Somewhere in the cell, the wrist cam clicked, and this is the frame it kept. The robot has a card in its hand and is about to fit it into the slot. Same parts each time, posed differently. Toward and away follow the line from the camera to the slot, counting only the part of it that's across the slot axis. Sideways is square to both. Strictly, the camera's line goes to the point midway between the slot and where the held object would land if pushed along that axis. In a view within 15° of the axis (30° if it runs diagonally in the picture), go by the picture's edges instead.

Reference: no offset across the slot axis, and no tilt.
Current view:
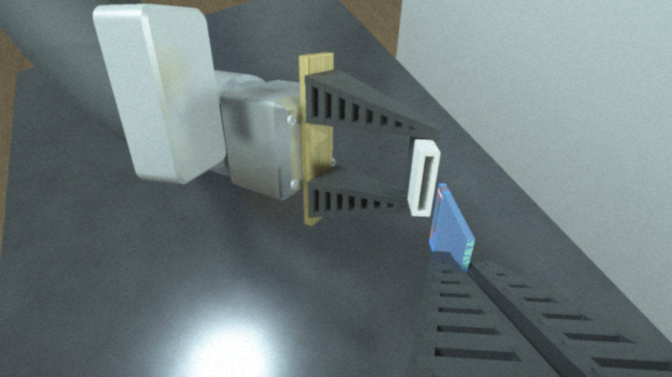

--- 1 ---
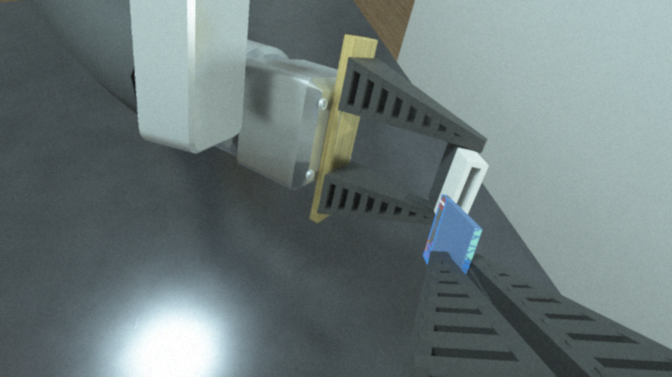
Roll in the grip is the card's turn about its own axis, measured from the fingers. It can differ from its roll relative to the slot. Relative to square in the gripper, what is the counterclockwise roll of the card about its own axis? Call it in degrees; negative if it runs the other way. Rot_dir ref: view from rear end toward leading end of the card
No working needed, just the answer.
-10
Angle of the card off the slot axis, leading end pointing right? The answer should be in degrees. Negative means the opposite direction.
-6
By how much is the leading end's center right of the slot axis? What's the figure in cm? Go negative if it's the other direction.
-1.34
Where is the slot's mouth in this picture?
(463, 198)
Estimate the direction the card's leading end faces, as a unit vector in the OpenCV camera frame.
[0.05, -0.25, 0.97]
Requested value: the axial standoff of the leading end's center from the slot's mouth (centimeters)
1.11 cm

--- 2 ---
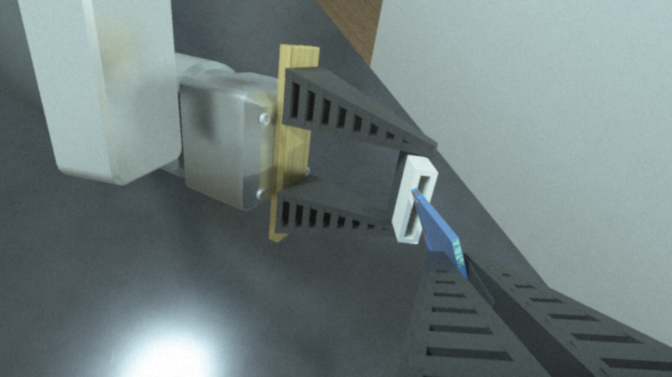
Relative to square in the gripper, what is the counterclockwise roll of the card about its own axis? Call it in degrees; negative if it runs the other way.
+21
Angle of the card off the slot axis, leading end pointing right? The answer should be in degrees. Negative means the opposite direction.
-6
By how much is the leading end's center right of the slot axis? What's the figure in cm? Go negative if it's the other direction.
+0.02
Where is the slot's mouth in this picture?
(416, 208)
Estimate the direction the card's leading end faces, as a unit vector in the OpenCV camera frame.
[-0.11, -0.39, 0.91]
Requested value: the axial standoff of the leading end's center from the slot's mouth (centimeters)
0.24 cm

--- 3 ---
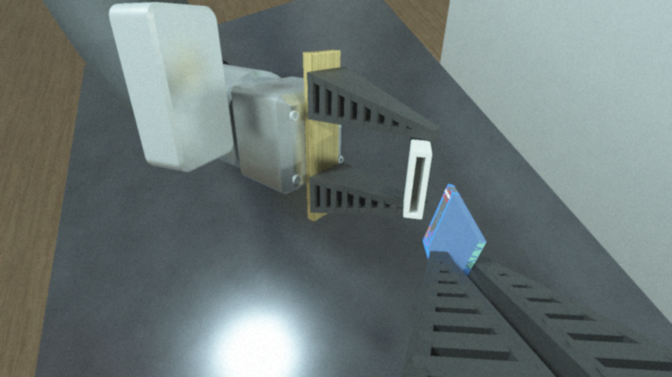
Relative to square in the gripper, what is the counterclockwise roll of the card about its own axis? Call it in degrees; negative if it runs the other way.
-13
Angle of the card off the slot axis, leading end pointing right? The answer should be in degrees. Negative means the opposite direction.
-8
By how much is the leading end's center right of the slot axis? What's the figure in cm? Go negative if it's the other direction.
+0.66
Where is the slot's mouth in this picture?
(416, 186)
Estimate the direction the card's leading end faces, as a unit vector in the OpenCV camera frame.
[0.06, -0.45, 0.89]
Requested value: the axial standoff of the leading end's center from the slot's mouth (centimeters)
1.84 cm

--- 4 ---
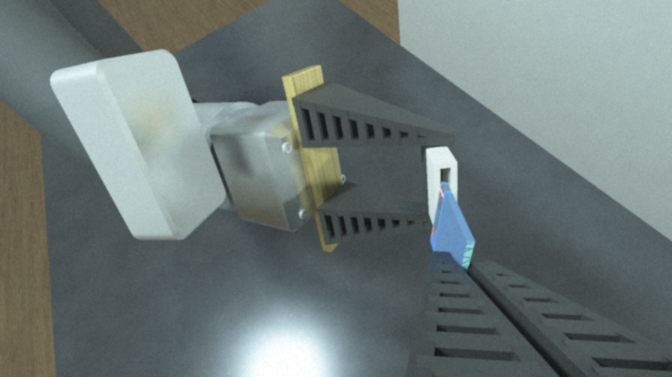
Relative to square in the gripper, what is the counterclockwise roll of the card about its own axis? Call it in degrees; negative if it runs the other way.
0
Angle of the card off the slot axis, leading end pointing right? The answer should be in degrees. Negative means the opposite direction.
+1
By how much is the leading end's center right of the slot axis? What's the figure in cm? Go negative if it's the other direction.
-0.40
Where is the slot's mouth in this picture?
(446, 200)
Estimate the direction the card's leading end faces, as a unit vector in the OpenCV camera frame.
[0.08, -0.48, 0.88]
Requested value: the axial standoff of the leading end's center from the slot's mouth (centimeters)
0.38 cm

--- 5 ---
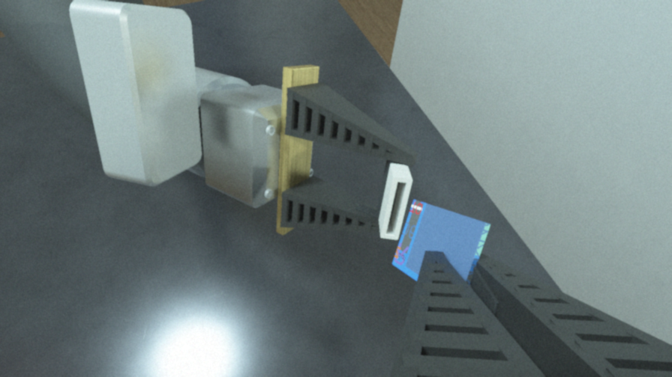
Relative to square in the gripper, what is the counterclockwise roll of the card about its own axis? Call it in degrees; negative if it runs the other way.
-18
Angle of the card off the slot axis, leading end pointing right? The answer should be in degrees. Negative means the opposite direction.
-29
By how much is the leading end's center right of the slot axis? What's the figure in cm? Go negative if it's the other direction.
+0.17
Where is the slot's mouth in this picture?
(395, 209)
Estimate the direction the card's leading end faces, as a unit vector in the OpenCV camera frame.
[-0.38, -0.16, 0.91]
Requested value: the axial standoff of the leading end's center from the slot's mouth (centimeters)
2.16 cm

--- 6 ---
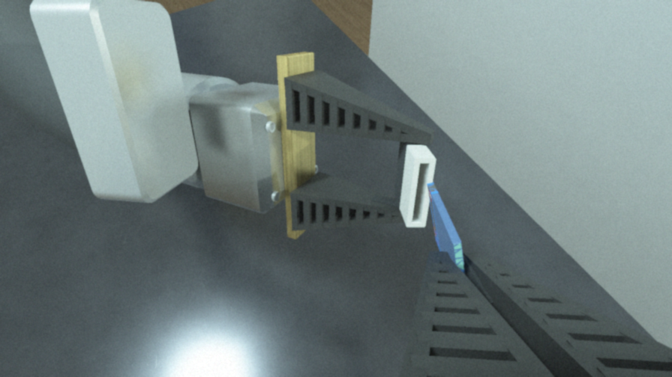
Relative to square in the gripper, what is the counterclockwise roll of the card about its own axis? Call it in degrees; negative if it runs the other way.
+16
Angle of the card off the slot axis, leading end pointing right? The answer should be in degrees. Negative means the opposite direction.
+4
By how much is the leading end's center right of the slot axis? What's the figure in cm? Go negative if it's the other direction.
+0.14
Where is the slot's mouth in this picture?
(420, 194)
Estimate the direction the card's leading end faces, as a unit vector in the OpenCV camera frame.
[0.04, -0.48, 0.88]
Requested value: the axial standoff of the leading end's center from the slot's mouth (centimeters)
1.22 cm

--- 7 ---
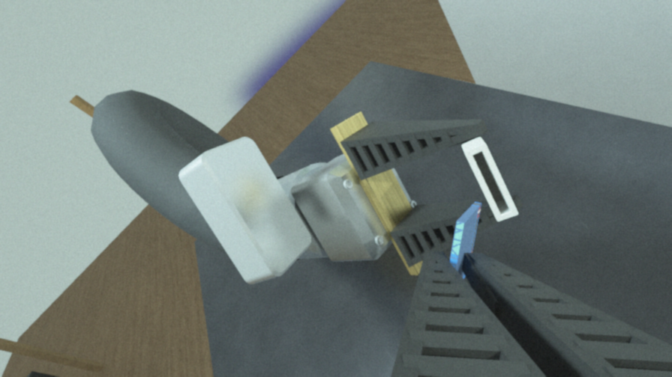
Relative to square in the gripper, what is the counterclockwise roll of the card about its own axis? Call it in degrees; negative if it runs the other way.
-4
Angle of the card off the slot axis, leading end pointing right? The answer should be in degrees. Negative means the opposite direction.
+10
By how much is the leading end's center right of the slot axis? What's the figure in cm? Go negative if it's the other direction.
-1.20
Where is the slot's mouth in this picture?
(491, 183)
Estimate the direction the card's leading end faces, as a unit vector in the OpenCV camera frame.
[0.51, -0.12, 0.85]
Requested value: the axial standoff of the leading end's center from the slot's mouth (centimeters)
1.32 cm
